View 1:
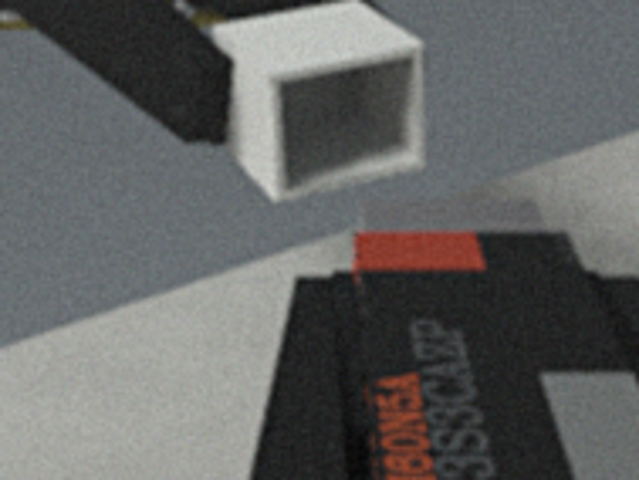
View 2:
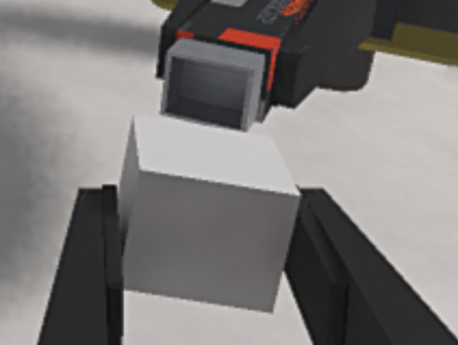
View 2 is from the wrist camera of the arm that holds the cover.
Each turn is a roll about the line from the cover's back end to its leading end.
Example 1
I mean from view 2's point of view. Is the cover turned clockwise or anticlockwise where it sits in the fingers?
clockwise
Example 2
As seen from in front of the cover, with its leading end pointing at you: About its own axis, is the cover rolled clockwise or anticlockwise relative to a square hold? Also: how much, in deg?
anticlockwise, 10°
